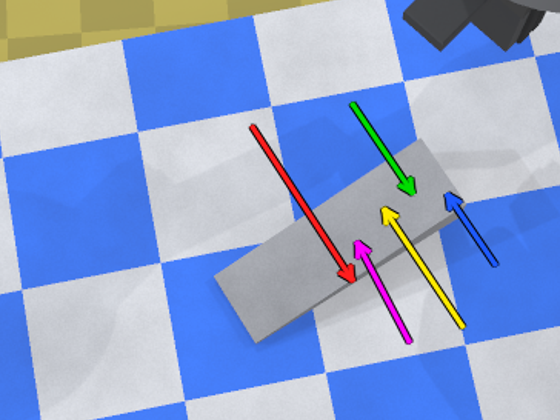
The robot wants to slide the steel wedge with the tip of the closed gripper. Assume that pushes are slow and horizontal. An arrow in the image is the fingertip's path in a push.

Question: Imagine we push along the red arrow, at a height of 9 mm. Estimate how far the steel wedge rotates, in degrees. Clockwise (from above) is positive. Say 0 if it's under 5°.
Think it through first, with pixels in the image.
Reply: The push goes from [252, 126] to [352, 279].
In the image, it goes mostly down.
The center of mass is at [363, 227].
The push's line passes left of the center of mass.
Pushing down, left of the center of mass, turns it counterclockwise.
Answer: -48
